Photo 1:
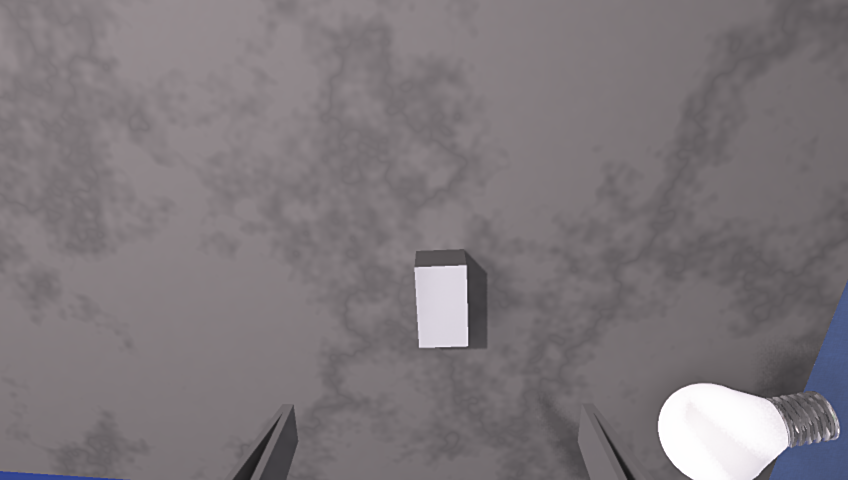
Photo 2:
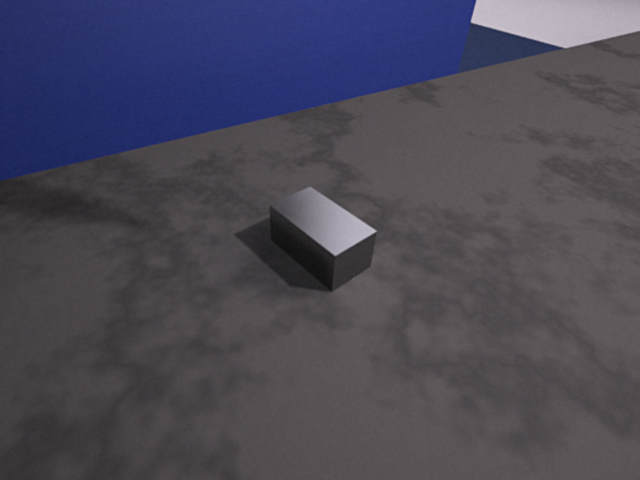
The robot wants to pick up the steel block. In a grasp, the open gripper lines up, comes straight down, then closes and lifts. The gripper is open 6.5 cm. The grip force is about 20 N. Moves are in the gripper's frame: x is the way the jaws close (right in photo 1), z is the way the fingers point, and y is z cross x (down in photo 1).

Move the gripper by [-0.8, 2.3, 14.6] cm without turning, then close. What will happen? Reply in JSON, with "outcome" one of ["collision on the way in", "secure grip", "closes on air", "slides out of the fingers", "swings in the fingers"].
{"outcome": "secure grip"}
